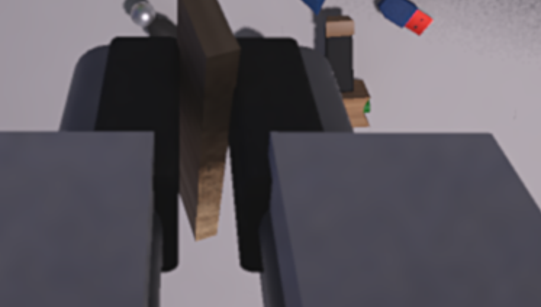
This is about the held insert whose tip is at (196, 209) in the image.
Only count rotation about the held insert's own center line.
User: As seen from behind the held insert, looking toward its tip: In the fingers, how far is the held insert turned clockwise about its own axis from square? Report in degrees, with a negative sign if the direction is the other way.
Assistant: -17.7

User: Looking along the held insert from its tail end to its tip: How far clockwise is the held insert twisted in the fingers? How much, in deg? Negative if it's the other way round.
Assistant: -17.7
